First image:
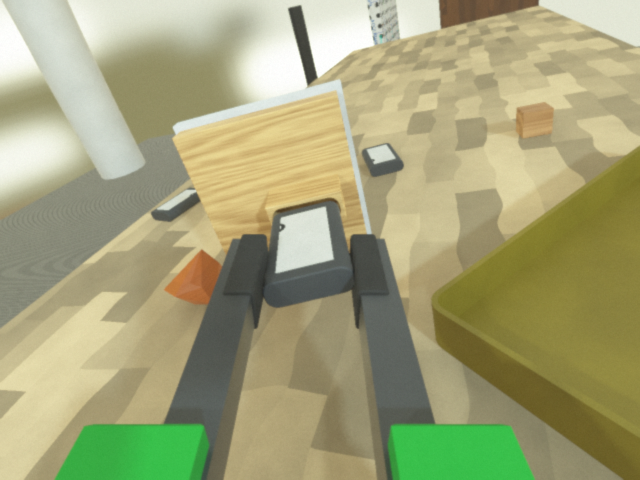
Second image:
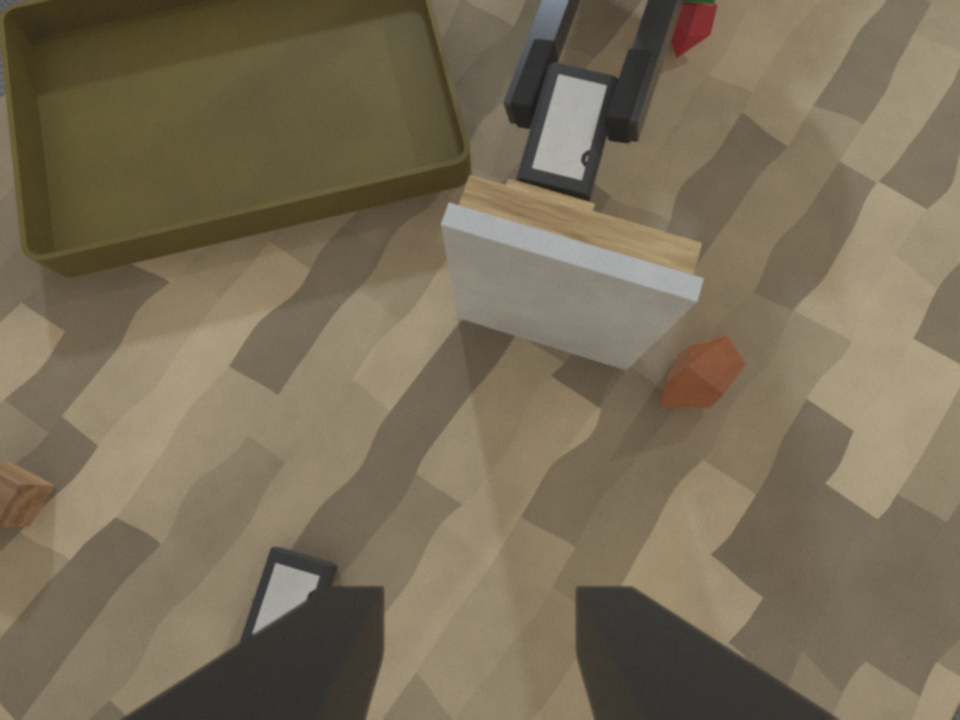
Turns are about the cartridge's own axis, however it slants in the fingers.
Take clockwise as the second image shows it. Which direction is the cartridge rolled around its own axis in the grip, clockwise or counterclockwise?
clockwise
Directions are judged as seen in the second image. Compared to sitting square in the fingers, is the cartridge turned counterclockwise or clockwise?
clockwise
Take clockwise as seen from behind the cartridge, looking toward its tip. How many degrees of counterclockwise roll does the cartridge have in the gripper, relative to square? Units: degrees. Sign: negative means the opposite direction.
+14
